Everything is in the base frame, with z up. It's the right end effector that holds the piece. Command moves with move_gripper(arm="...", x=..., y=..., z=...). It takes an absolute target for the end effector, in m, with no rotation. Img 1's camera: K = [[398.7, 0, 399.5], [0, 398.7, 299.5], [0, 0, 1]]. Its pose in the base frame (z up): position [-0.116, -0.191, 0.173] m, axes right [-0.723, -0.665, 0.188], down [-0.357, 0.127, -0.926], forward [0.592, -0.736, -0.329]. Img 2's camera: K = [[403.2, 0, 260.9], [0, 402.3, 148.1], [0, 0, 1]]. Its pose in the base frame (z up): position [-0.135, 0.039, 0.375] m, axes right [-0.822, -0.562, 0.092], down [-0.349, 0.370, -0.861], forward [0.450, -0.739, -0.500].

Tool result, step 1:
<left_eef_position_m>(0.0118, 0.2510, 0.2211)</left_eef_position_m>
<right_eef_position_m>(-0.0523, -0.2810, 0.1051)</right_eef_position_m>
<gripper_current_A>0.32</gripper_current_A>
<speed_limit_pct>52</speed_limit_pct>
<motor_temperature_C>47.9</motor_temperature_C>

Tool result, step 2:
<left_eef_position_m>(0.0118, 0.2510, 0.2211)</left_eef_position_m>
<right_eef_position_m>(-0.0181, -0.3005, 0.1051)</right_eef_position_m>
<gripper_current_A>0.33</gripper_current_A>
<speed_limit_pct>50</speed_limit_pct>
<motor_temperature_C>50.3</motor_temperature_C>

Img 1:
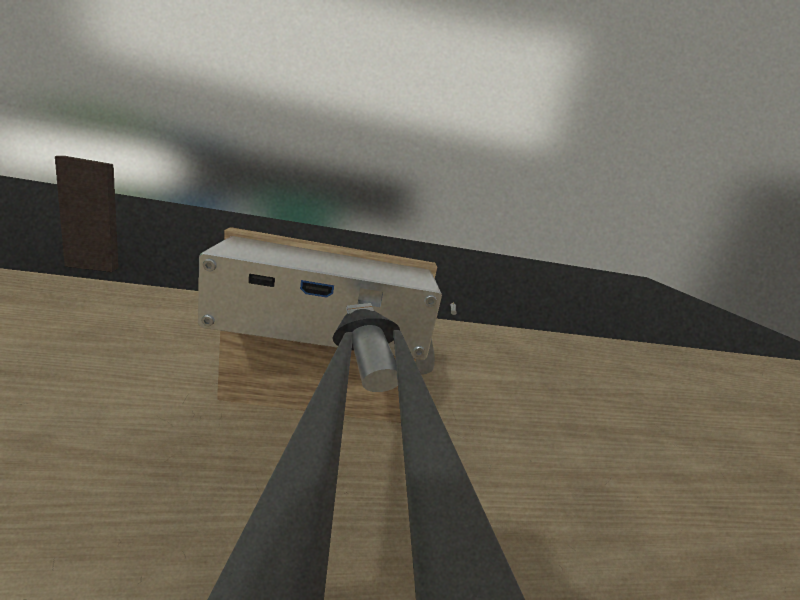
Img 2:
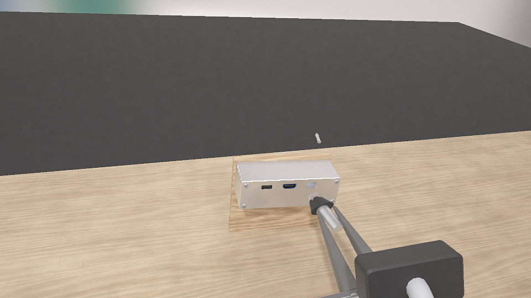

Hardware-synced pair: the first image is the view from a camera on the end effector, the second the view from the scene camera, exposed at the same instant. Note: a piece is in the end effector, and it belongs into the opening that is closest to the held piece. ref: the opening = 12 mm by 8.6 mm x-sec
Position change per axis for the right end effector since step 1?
(0.0342, -0.0195, 0.0000)

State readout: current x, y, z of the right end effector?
(-0.0181, -0.3005, 0.1051)

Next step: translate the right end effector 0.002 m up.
move_gripper(arm="right", x=-0.0181, y=-0.3005, z=0.1071)
